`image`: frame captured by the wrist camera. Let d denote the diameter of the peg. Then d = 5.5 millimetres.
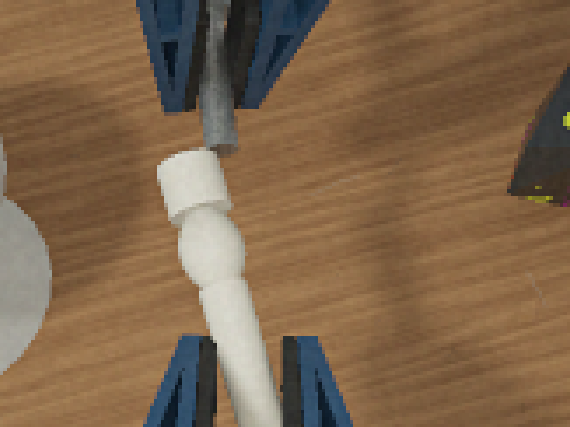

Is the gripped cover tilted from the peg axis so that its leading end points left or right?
Left
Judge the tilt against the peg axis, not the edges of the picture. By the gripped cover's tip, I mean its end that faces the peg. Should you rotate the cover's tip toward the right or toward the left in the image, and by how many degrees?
Toward the right, 9.4°
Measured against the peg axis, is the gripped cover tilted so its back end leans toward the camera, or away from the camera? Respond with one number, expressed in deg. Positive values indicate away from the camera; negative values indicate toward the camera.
+0.4
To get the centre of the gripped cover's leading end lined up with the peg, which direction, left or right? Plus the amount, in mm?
Right, 6 mm
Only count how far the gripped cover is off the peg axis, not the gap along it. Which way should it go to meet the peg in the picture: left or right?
Right
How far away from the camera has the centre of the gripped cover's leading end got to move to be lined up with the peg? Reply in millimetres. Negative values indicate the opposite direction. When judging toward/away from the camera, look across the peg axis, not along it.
0
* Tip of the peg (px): [222, 150]
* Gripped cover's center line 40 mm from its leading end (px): [254, 398]
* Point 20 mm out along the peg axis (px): [235, 268]
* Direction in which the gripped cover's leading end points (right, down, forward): [-0.27, -0.94, 0.20]
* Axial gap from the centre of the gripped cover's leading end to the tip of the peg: 1 mm
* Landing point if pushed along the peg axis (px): [185, 154]
